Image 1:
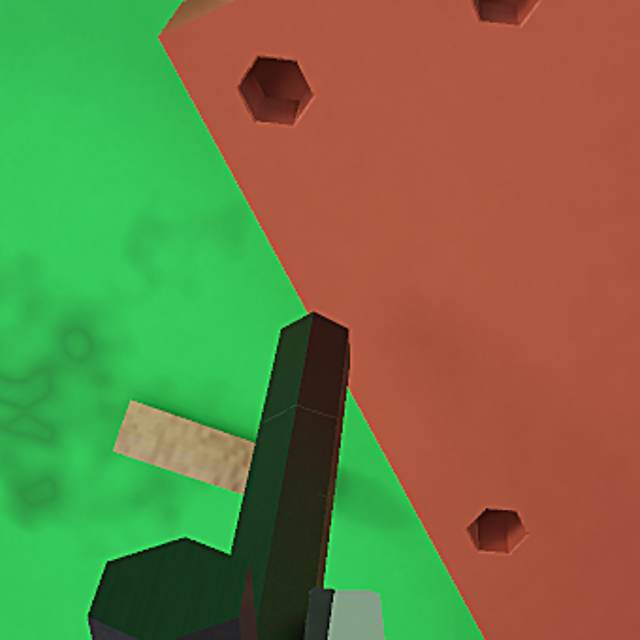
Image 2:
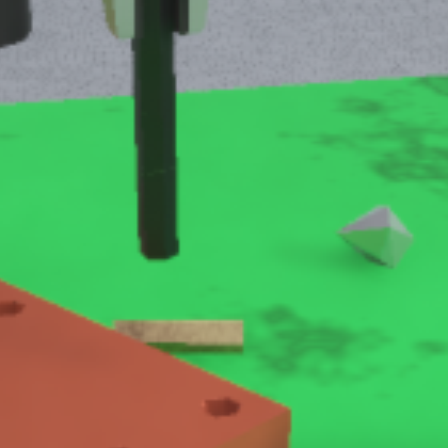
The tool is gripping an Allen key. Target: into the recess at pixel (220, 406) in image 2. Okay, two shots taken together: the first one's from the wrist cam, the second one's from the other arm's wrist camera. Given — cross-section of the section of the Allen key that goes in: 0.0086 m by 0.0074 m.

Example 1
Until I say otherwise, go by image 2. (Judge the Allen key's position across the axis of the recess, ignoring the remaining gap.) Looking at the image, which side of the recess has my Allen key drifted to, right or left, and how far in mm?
Left, 12.6 mm
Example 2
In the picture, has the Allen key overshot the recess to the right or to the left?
It has overshot to the left.
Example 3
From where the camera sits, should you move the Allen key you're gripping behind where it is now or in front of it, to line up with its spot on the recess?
In front
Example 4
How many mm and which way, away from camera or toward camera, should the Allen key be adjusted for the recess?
15.8 mm toward the camera.
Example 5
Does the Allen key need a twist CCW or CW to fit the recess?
It needs a 23° twist CCW.
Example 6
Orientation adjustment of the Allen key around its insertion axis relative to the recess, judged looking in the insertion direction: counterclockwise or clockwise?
counterclockwise
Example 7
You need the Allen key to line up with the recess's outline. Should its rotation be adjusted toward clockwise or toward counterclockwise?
It should be adjusted toward counterclockwise.
